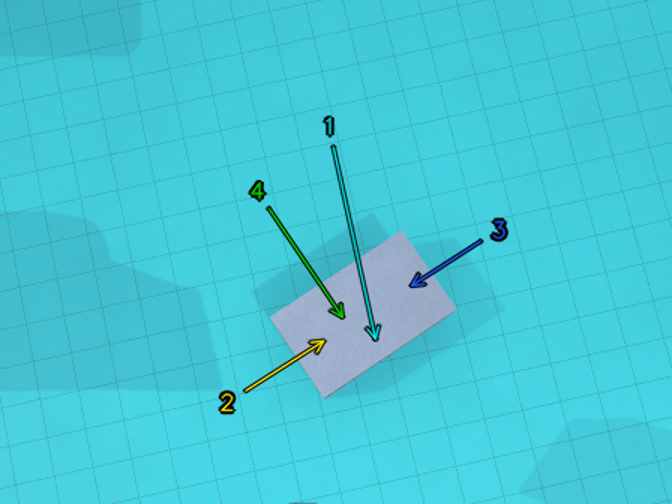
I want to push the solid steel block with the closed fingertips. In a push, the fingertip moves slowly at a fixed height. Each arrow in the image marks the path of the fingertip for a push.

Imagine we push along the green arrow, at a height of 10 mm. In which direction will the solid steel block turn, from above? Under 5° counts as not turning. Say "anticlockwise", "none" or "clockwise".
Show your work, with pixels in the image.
The push goes from (268, 208) to (342, 317).
In the image, it goes mostly down.
The center of mass is at (361, 318).
The push's line passes left of the center of mass.
Pushing down, left of the center of mass, turns it counterclockwise.
Answer: anticlockwise
